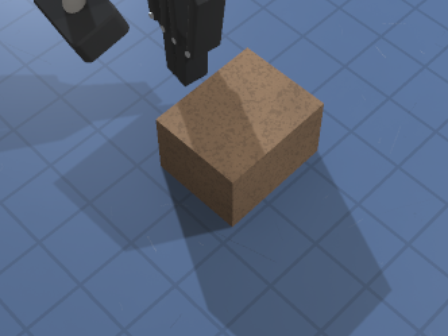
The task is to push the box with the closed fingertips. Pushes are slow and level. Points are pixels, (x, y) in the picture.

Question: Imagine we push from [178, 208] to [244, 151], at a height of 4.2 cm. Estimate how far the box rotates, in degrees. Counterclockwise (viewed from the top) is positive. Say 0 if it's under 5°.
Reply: 10
